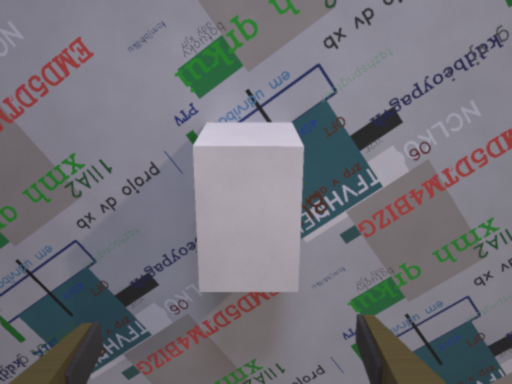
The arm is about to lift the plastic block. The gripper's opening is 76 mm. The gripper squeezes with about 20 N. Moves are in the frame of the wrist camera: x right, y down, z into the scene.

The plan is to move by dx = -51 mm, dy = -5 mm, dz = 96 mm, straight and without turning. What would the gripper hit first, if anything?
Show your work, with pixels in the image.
Path of the gripper's tip: (228, 330) to (142, 262)
Height above the table: 114 mm to 21 mm
After 70 mm, a finger hits the plastic block at (252, 285).
Answer: The plastic block

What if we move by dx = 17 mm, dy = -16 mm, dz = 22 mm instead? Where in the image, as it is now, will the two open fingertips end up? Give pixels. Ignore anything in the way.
(172, 266) and (389, 260)

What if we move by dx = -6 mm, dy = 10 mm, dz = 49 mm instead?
(129, 318) and (313, 313)
